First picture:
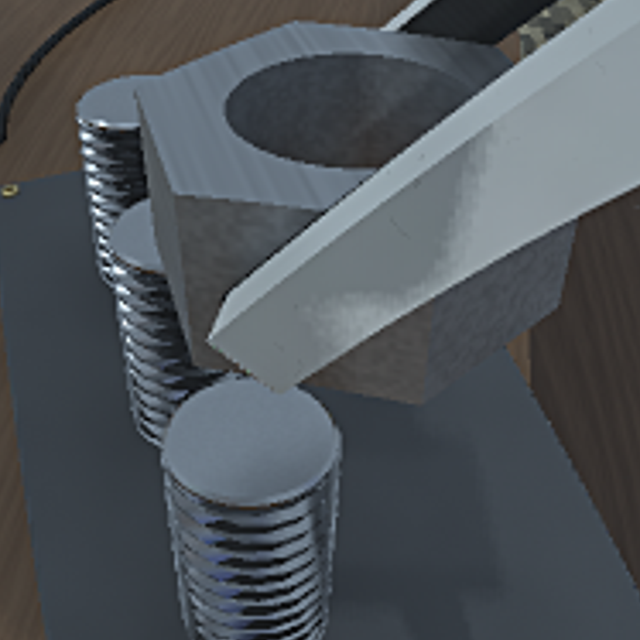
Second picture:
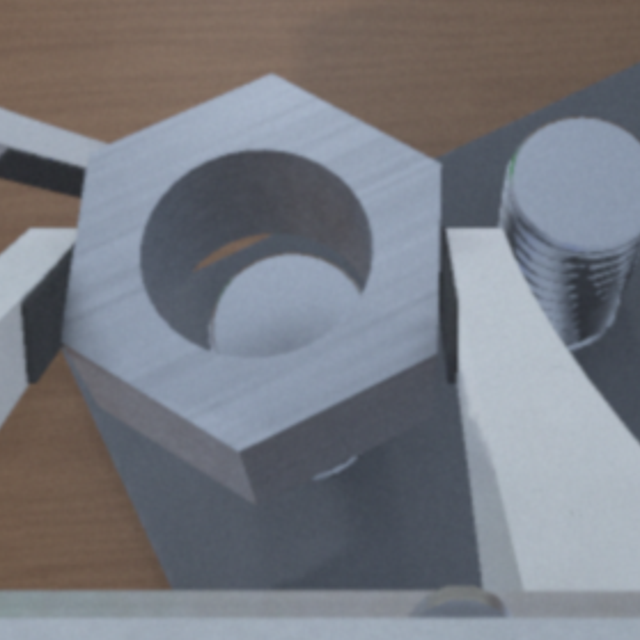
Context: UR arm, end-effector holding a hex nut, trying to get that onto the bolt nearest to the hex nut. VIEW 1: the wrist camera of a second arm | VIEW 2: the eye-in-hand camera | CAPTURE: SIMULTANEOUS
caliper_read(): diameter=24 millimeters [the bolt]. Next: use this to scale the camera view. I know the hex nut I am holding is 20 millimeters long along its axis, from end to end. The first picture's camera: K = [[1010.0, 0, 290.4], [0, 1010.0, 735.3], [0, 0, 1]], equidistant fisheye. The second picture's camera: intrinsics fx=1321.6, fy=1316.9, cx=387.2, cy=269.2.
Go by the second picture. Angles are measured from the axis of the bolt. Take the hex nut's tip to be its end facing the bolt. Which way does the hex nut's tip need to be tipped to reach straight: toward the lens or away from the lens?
Away from the lens, by 2°.
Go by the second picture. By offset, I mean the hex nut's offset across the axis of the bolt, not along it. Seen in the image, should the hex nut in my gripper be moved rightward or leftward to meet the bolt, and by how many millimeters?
Rightward, 2 mm
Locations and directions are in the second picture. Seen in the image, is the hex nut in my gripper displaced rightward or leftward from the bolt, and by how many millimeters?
Leftward, 2 mm
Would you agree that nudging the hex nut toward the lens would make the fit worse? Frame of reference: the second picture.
Yes
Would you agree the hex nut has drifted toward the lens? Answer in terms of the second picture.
Yes
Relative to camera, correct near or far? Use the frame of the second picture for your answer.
Far
